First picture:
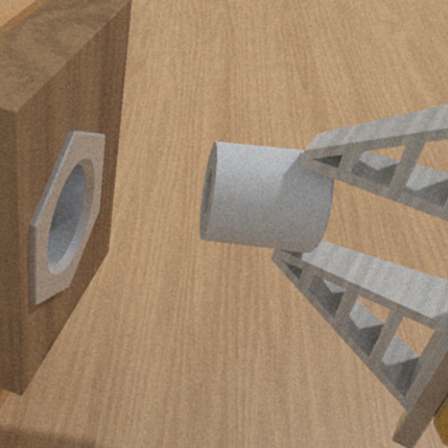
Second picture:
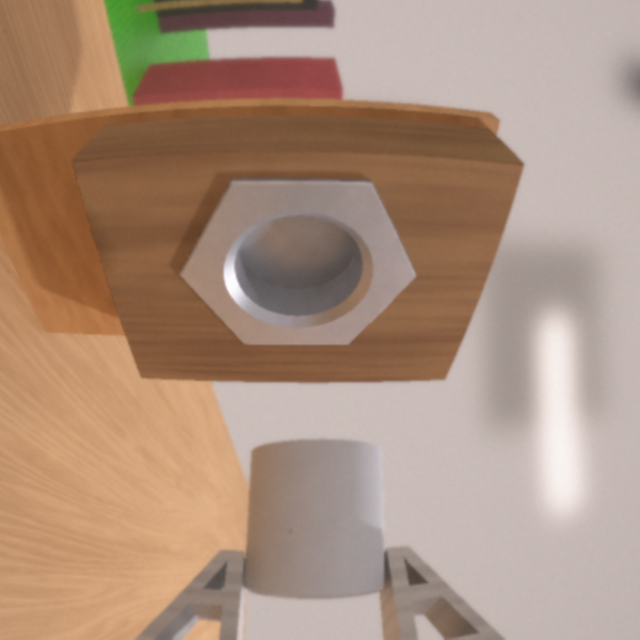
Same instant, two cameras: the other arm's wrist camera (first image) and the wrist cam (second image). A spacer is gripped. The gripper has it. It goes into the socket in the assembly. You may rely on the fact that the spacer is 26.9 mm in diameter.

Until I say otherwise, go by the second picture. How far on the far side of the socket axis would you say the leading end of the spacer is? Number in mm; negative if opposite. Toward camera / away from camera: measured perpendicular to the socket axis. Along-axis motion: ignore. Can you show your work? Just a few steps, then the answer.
The second picture: leading end at (316, 454), socket at (299, 276)
The first picture: leading end at (207, 191), socket at (72, 217)
Let g be the gap along the axis, d the offset away from the second picture's camera, and s the offset to the right in the second picture
s ≈ 2.2 mm
In the second picture it looks 36.6 mm out along the axis: 0.64 g + 0.77 d - 0.01 s = 36.6
In the first picture it looks 33.5 mm out along the axis: 0.96 g + 0.21 d - 0.2 s = 33.5
Solving: g = 30.5 mm, d = 22.2 mm
Answer: +22.2
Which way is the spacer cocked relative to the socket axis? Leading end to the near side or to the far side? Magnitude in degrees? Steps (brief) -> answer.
If it were straight, the spacer would be seen about 63° from end-on
It's seen about 78° from end-on
Its rear end leans 78 - 63 = 15° to the far side, so its leading end points to the near side
Answer: Near side, 15 degrees
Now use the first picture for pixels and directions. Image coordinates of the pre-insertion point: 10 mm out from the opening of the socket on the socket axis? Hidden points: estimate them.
(107, 227)
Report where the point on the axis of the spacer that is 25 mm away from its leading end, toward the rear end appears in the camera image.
(303, 201)
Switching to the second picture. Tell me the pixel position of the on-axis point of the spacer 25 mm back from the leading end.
(314, 573)
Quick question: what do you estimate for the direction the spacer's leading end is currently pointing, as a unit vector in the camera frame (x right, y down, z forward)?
[0.04, -0.84, 0.54]
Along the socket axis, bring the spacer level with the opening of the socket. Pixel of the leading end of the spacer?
(311, 343)
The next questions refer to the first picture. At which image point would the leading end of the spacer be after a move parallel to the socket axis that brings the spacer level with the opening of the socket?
(102, 164)
